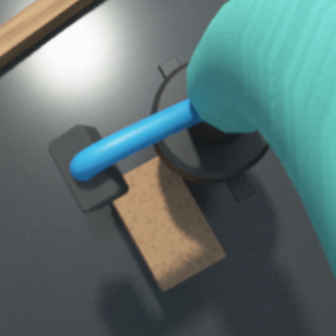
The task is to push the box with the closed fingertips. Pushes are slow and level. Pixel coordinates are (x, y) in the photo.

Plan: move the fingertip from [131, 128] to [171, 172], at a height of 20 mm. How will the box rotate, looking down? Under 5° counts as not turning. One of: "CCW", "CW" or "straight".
CW
